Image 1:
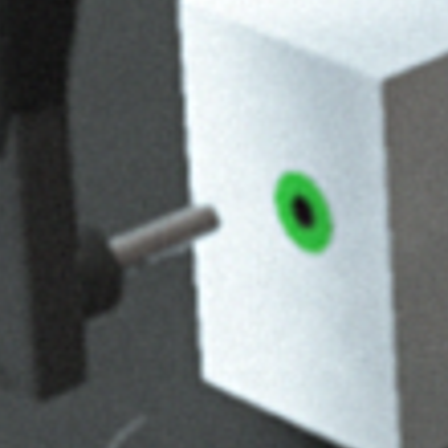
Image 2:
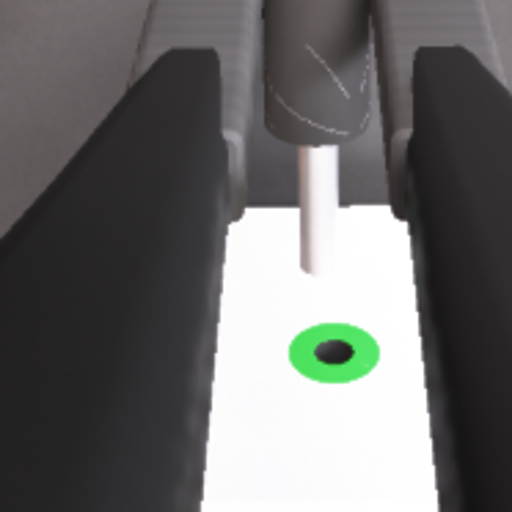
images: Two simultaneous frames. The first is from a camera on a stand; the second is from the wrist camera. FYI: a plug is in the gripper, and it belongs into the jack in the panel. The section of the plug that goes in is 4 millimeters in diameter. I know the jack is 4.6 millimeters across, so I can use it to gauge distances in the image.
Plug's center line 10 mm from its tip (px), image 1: (147, 244)
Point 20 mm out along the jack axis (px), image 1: (173, 268)
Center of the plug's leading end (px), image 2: (318, 269)
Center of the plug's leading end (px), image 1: (214, 216)
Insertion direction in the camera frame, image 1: [0.70, -0.28, 0.66]
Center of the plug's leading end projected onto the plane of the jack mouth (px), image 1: (310, 175)
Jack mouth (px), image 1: (303, 212)
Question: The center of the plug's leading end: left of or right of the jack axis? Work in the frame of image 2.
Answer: Left
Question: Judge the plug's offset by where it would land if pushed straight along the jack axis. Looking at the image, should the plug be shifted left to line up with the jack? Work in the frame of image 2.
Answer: No
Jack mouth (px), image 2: (334, 352)
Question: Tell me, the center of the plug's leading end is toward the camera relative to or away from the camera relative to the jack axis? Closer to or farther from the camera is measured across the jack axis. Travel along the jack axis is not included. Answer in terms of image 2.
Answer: Toward
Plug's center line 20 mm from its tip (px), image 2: (316, 102)
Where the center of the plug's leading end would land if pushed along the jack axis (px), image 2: (318, 385)
